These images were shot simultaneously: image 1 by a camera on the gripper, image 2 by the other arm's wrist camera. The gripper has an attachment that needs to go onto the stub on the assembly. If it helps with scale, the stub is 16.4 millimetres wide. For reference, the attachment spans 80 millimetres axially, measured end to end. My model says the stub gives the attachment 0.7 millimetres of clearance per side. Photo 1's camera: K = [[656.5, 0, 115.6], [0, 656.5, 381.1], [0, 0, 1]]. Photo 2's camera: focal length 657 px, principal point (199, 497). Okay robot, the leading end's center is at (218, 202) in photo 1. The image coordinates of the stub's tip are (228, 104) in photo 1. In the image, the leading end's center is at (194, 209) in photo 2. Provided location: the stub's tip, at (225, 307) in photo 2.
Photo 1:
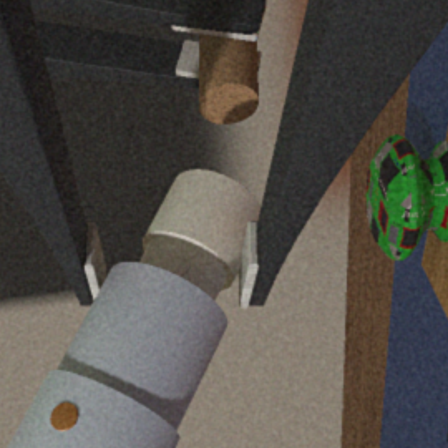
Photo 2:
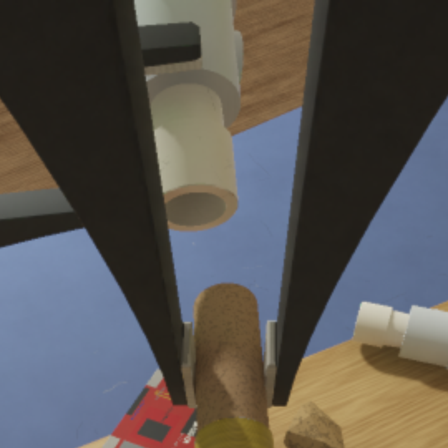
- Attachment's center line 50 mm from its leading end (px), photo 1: (130, 373)
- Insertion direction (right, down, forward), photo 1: [0.04, -0.96, 0.28]
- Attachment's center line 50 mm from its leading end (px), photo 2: (179, 42)
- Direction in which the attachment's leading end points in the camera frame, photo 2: [0.09, 0.99, -0.09]
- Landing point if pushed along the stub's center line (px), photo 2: (197, 300)
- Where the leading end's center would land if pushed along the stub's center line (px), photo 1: (217, 87)
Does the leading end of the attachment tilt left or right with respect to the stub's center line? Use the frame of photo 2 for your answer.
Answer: Right
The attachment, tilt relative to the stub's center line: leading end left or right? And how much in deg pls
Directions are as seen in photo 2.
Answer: Right, 2.3°
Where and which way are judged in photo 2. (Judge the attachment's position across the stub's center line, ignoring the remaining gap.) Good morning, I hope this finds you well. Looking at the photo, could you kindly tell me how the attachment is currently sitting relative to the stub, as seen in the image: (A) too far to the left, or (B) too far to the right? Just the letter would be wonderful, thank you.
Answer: A
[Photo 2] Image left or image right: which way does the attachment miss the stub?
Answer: Image left
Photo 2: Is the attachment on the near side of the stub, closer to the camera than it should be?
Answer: Yes
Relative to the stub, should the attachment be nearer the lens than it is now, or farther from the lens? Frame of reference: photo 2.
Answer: Farther
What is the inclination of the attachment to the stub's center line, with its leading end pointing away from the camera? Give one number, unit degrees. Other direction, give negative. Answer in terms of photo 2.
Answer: 24.3
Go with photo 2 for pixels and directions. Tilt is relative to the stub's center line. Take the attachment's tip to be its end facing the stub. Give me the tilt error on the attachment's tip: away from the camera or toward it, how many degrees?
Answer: Away from the camera, 24.3°
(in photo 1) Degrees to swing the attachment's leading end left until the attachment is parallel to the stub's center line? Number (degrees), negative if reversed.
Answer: 24.2
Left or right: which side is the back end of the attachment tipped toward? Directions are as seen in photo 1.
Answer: Left
